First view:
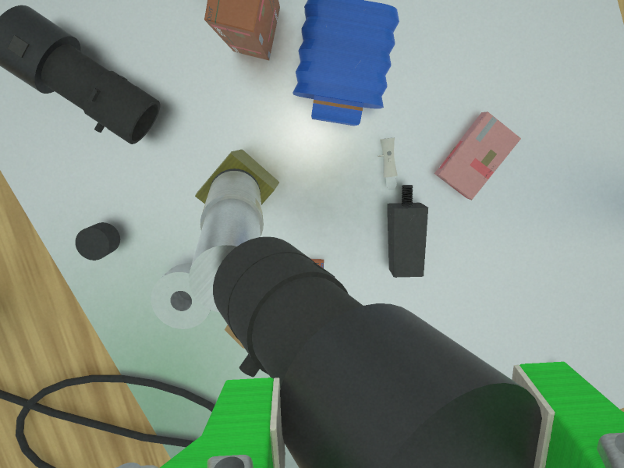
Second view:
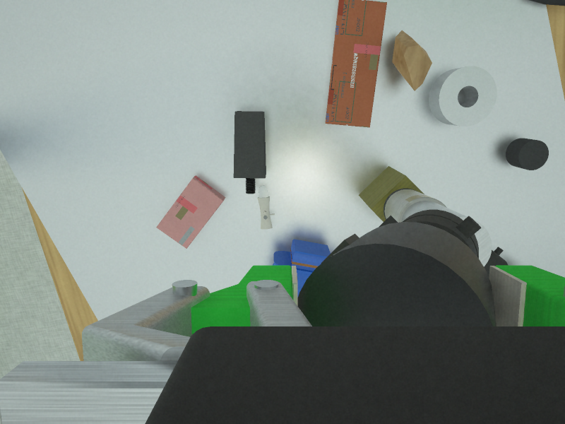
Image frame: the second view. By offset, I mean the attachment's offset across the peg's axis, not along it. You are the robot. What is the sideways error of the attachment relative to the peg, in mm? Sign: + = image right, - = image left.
-11.6 mm

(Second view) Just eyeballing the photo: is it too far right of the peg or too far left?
It's too far left.

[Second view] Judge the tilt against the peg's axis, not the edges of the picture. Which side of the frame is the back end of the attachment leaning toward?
Left
